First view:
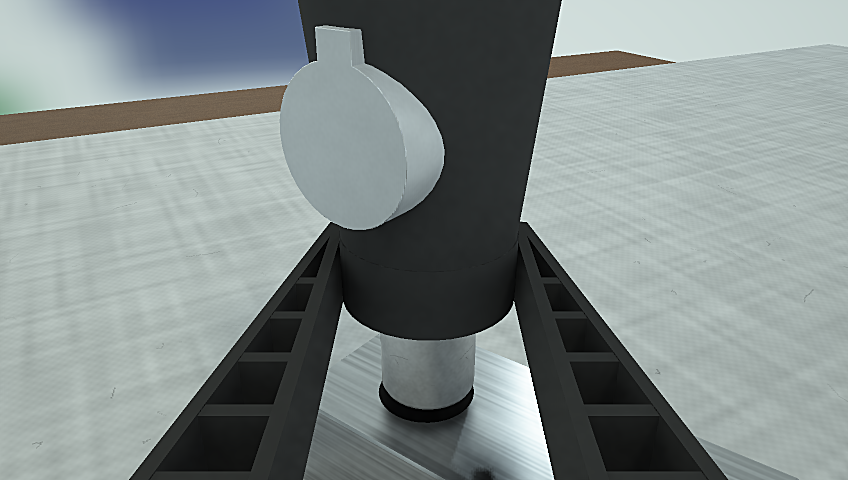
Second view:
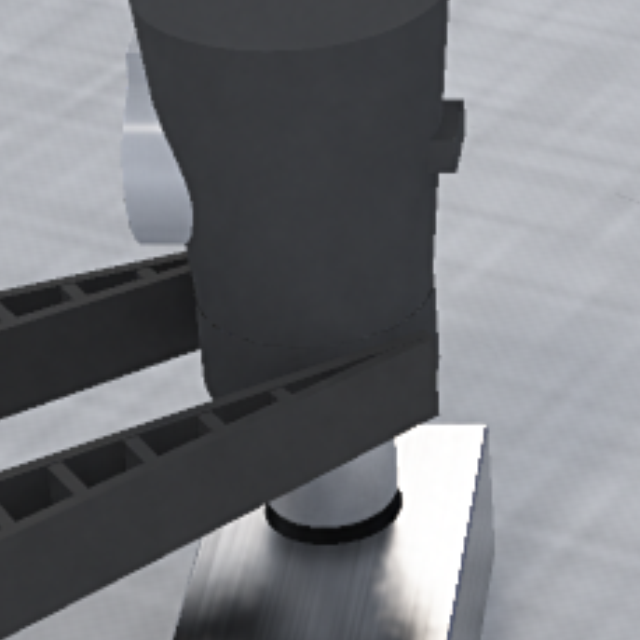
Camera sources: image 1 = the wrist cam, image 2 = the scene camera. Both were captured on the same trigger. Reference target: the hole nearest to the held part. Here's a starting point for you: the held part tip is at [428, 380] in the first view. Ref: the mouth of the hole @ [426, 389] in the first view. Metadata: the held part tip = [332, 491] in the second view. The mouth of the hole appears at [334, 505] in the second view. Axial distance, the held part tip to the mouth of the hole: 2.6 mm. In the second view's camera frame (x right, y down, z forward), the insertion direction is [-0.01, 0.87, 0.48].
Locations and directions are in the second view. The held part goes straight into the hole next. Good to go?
Yes. It's lined up and straight, so slide it straight in.
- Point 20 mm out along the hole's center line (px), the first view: [426, 304]
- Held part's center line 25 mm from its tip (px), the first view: [428, 268]
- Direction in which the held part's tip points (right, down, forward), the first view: [0.00, 0.90, 0.43]
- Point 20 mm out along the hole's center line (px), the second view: [323, 382]
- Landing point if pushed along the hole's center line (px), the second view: [333, 507]
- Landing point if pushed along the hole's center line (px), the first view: [428, 390]

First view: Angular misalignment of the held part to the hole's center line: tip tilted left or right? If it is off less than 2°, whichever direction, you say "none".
none
